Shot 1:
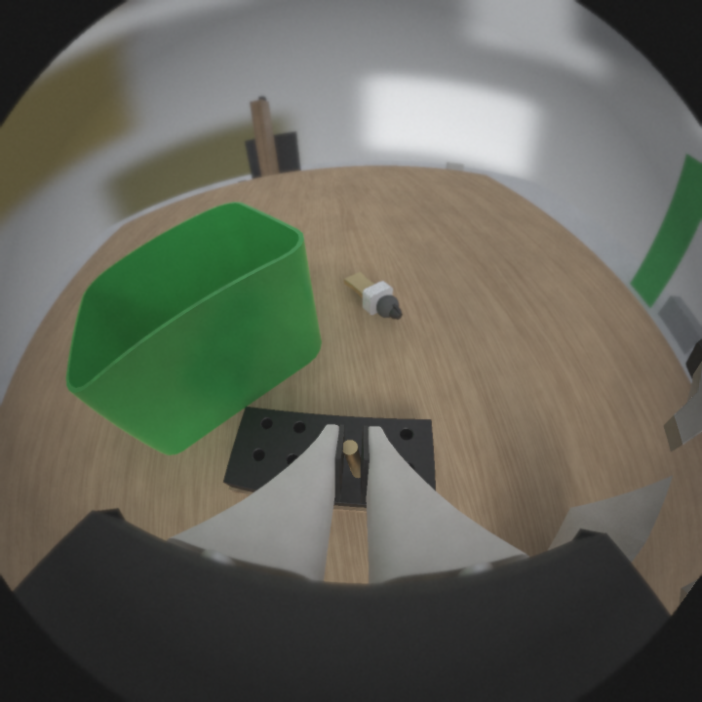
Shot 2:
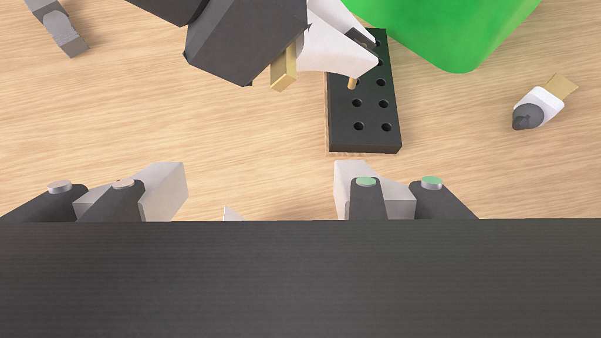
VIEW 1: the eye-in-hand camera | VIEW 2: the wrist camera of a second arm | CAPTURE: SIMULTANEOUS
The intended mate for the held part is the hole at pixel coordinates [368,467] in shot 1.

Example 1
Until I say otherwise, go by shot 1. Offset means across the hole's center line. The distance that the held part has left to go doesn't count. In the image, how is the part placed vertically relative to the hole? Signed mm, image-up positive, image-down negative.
-5 mm
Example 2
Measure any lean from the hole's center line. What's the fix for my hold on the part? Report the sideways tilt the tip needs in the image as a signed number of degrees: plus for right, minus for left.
-5°
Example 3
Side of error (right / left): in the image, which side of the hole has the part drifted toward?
Left
